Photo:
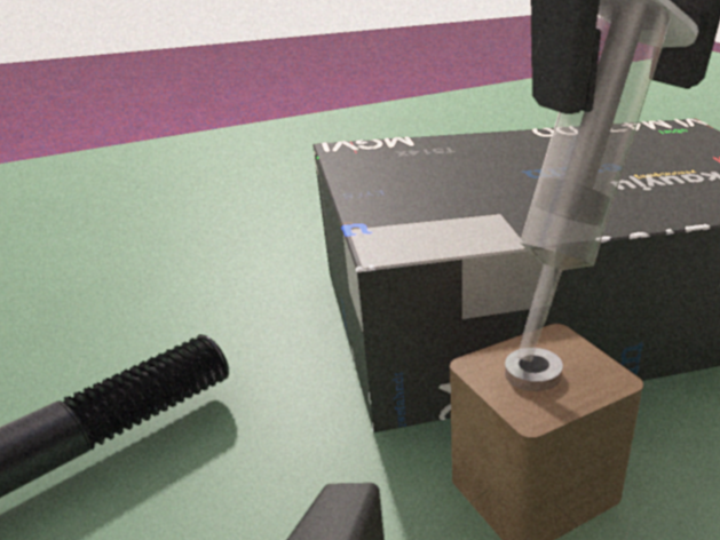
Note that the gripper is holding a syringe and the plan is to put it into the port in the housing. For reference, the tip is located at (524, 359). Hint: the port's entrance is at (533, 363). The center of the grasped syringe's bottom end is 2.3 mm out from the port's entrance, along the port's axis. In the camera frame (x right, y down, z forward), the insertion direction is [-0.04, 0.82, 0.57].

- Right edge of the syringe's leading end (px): (531, 361)
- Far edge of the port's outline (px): (534, 354)
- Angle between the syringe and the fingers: 32 degrees
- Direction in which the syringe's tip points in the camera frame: [-0.29, 0.95, 0.11]
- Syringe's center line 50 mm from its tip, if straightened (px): (537, 142)
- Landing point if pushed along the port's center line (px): (523, 367)

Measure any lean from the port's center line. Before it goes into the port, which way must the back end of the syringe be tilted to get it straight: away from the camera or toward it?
The back end must be tilted 29° toward the camera.

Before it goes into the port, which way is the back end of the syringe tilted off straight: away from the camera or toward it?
The back end is tilted 29° away from the camera.

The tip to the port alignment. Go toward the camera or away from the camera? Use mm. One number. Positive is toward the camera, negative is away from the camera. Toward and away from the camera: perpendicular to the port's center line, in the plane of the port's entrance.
-2

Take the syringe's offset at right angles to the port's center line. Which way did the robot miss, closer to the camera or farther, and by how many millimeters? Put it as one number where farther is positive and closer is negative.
-2 mm

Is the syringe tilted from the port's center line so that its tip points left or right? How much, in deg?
Left, 13 degrees

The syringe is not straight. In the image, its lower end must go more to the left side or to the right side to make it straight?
right

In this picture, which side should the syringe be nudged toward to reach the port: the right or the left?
It should be nudged toward the right.
